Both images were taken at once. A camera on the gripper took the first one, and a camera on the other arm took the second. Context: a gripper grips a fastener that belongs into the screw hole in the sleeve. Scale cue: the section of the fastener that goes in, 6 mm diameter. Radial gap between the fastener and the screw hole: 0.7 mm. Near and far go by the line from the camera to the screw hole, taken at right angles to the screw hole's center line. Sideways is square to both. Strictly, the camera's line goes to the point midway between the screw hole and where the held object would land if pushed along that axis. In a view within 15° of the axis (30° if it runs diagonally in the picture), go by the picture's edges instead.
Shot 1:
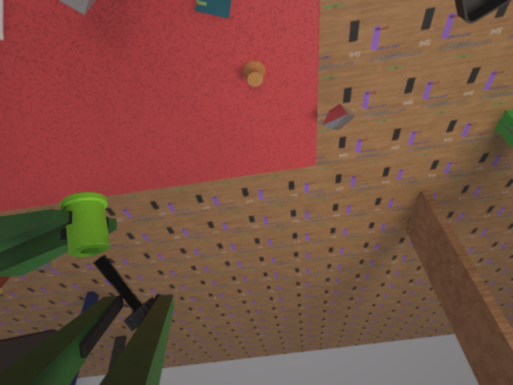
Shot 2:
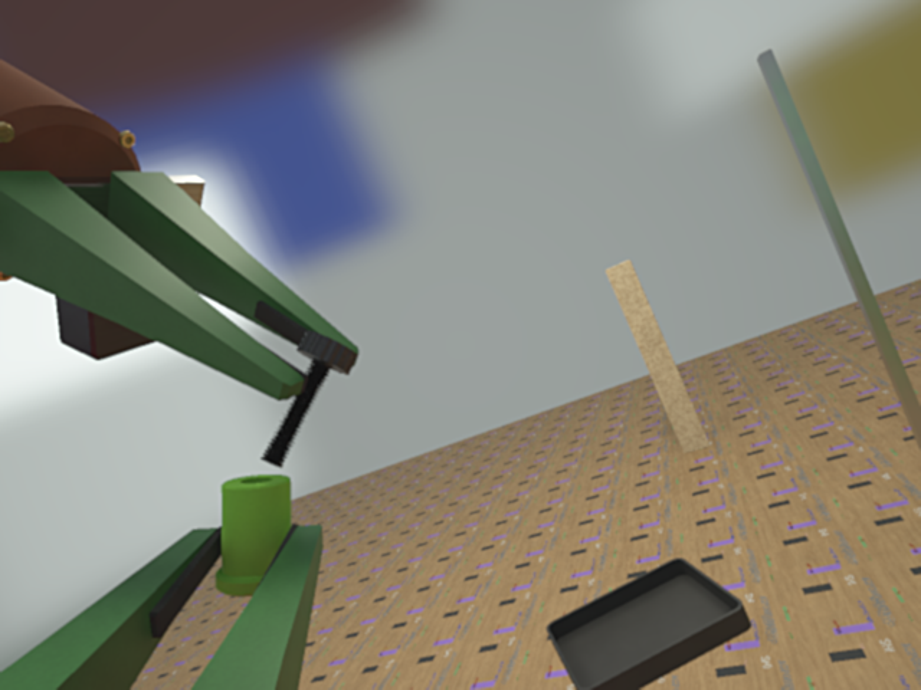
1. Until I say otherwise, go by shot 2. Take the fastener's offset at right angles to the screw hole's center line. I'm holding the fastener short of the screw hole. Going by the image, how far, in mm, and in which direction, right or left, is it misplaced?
3.3 mm, right
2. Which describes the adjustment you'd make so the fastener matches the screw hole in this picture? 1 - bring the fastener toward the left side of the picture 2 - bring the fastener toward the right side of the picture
1
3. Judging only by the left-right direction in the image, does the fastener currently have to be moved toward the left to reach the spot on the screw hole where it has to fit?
Yes
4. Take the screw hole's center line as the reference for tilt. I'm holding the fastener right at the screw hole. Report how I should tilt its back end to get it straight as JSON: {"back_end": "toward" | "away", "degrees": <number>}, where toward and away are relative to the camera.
{"back_end": "toward", "degrees": 3}
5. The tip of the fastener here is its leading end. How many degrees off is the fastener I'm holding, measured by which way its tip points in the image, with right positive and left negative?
-28°
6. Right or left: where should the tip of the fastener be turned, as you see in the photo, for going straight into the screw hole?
right
